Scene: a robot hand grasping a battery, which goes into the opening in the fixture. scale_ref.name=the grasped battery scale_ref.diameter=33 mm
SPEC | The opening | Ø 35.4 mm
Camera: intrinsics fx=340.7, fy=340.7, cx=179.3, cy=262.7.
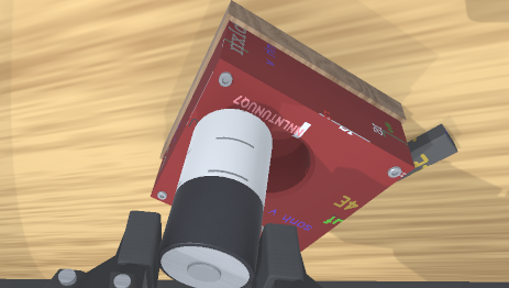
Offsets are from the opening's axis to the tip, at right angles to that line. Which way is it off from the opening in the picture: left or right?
Left

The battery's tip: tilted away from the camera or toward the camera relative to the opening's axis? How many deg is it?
6° toward

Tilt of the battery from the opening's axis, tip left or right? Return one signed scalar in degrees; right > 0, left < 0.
3

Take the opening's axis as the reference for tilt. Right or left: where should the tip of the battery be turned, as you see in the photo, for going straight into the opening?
left

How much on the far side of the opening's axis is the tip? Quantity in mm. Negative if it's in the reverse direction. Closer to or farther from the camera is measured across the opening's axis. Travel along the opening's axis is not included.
-21.3

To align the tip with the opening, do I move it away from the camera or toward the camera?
Away

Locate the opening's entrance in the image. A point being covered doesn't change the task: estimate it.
x=271, y=168

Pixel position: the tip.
x=231, y=143

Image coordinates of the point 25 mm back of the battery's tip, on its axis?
x=221, y=188

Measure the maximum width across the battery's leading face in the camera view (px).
80

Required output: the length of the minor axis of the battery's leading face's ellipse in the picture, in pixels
63

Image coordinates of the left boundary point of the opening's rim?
x=233, y=166

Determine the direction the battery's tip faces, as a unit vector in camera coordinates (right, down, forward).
[0.22, -0.86, 0.46]

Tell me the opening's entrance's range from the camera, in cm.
17.4 cm

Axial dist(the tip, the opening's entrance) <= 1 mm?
No

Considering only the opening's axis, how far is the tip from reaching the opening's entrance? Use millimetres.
11.6 mm

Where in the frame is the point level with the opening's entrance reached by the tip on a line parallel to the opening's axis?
x=234, y=126

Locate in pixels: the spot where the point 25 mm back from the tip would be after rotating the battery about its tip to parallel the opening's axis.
x=225, y=184

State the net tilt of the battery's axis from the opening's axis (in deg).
7
